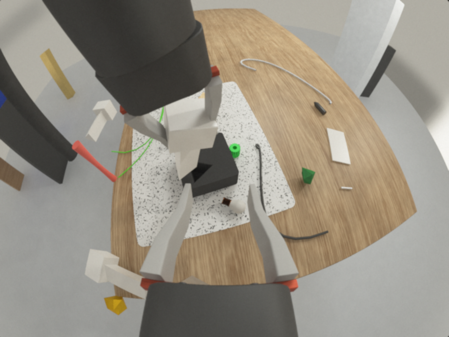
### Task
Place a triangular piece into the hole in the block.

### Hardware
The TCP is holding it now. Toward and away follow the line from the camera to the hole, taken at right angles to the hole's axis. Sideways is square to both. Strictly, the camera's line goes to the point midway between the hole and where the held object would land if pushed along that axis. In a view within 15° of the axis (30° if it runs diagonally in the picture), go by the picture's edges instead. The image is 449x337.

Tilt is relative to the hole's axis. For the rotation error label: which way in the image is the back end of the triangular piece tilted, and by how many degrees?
Right, 15°
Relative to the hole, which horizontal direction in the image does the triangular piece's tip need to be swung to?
Right
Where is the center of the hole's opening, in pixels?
[197, 169]
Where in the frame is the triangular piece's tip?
[183, 168]
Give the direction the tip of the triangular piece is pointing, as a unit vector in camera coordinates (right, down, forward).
[-0.24, 0.52, 0.82]
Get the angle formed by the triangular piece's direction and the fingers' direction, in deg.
24°
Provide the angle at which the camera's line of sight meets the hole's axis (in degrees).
29°
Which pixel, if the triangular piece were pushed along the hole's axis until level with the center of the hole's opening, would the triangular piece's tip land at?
[186, 174]
